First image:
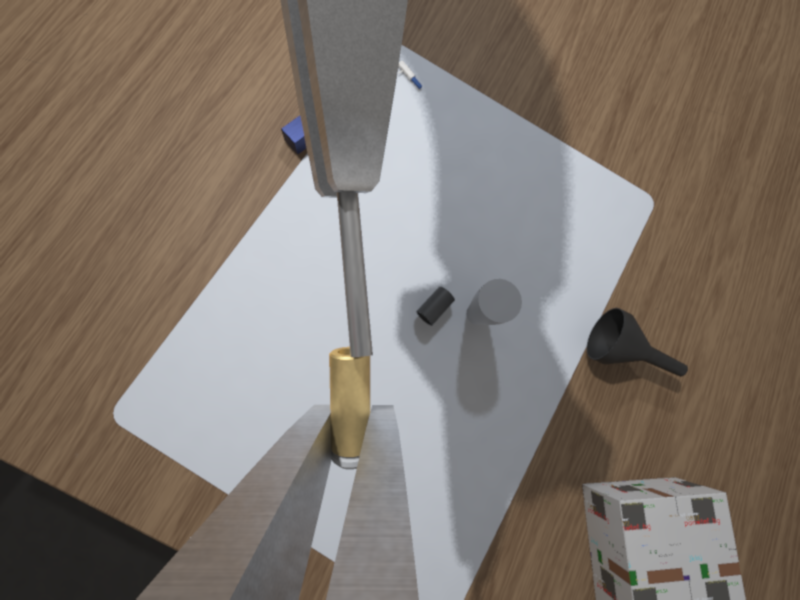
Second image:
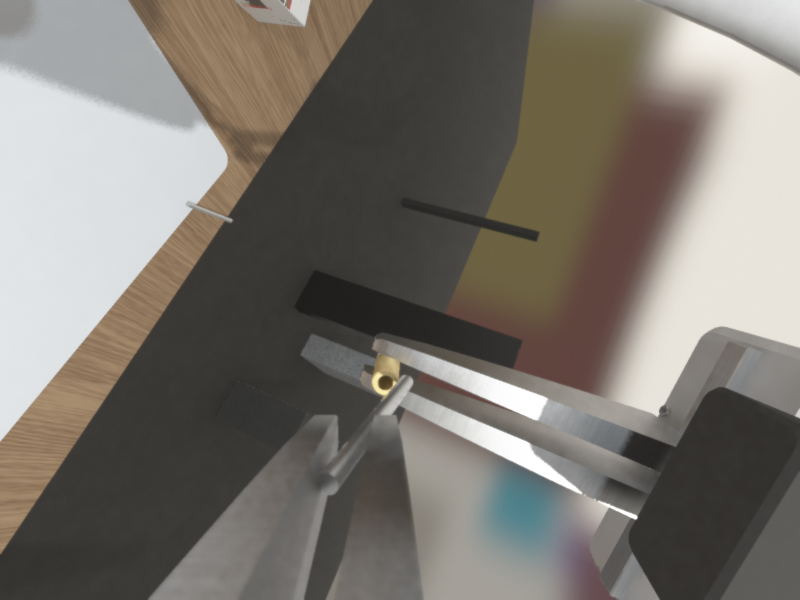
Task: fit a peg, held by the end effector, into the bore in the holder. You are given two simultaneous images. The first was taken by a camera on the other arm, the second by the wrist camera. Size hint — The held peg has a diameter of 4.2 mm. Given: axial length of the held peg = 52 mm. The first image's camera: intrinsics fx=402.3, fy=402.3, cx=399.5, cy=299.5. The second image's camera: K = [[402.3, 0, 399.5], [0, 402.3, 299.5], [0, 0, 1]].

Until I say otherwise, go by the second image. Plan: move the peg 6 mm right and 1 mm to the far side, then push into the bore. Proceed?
No. That move goes the wrong way. Swing the peg's rear end 16° right, pivoting on its leading end. Move the peg 6 mm left and 1 mm to the far side. Then push it straight in.
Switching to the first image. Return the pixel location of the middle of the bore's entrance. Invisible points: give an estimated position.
(349, 351)
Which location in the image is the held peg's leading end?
(361, 356)
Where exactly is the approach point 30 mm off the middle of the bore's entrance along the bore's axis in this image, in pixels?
(347, 199)
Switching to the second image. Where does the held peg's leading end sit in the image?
(406, 381)
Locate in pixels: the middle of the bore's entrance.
(385, 382)
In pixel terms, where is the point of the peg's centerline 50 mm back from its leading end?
(333, 476)
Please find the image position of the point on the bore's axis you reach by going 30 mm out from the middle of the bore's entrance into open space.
(379, 430)
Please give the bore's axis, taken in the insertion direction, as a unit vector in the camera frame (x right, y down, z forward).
[0.00, -0.16, 0.99]
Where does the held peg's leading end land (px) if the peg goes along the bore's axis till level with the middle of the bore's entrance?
(406, 380)
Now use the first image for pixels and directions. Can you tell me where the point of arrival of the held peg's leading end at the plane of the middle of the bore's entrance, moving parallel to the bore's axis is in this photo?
(361, 360)
